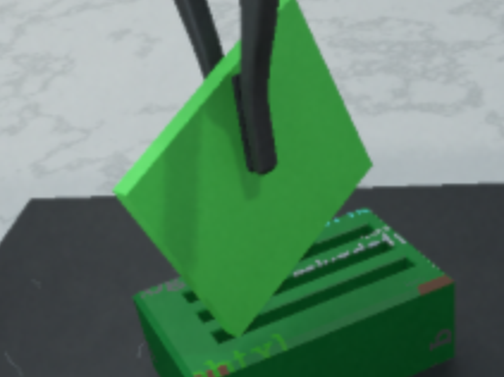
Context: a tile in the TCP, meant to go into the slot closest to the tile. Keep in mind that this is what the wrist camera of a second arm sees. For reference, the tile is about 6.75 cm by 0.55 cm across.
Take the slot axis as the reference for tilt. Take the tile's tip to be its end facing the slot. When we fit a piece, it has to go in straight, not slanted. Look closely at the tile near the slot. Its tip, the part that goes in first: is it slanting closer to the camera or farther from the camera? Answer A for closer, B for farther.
B
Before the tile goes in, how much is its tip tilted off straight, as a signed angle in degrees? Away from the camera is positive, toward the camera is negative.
+12.5°
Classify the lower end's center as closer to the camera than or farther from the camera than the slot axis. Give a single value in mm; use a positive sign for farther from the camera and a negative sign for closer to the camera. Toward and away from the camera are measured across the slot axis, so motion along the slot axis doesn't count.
1.1
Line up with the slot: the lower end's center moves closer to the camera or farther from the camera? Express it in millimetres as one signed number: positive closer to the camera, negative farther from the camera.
1.1
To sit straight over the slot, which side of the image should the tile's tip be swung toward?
Left
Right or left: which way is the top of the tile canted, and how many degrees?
Left, 17.6 degrees
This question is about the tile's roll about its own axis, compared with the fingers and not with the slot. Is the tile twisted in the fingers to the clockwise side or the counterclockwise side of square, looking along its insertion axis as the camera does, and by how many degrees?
the counterclockwise side, 9.1 degrees
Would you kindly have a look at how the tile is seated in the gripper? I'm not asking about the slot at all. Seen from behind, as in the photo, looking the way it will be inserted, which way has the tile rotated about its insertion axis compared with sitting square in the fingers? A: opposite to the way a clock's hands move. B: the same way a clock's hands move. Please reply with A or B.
A
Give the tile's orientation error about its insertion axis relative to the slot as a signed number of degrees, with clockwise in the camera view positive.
-20.2°
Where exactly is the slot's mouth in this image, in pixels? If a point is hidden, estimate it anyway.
(315, 297)
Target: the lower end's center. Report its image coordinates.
(301, 247)
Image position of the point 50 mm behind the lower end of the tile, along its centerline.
(223, 120)
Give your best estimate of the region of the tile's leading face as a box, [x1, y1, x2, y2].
[226, 162, 373, 338]
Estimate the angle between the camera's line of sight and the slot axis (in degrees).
54.6 degrees
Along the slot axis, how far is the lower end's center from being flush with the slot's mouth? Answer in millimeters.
17.8 mm
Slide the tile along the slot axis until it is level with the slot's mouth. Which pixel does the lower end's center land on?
(307, 296)
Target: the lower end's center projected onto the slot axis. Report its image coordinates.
(309, 248)
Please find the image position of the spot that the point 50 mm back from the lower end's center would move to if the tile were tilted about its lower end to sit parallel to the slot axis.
(278, 81)
